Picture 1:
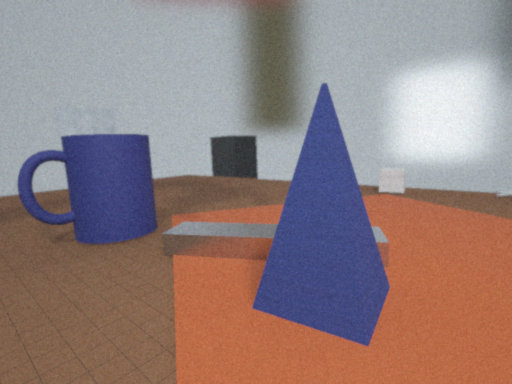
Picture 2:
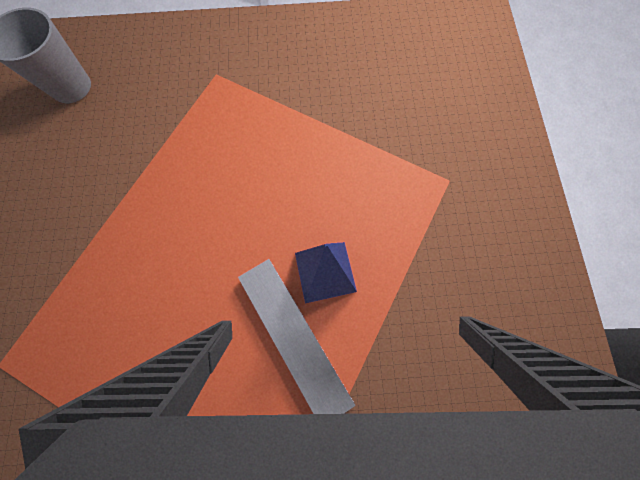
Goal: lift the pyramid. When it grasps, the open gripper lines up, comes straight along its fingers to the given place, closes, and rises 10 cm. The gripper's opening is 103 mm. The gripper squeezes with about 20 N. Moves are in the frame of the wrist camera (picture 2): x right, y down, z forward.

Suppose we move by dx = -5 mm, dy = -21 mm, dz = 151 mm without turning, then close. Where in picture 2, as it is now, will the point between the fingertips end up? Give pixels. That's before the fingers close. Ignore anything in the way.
(327, 260)

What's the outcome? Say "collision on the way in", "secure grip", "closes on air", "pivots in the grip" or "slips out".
secure grip

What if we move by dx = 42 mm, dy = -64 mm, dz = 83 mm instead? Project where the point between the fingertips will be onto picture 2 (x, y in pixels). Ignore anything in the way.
(397, 204)

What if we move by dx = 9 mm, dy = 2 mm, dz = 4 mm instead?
(364, 329)
